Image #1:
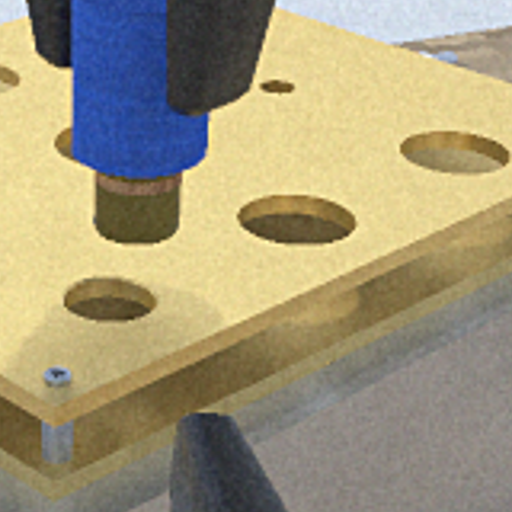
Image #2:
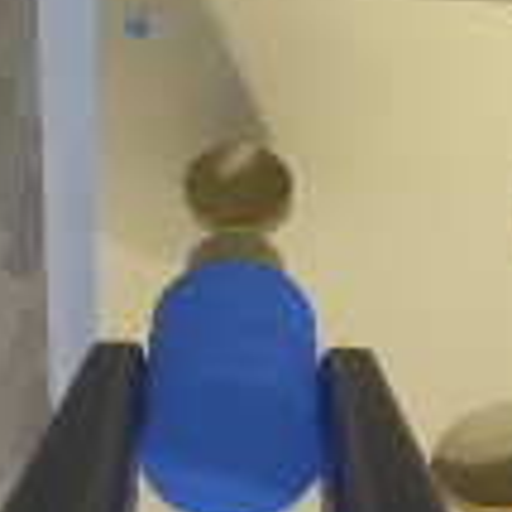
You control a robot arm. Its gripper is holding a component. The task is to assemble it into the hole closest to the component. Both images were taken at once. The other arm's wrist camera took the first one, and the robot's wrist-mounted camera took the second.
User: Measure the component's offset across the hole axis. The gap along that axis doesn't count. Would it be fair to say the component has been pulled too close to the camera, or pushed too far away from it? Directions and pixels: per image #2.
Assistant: pushed

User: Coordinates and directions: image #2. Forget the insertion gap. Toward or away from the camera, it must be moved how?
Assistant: Toward the camera

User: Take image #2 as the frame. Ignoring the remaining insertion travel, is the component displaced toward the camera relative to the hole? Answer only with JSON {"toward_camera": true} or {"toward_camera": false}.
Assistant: {"toward_camera": false}
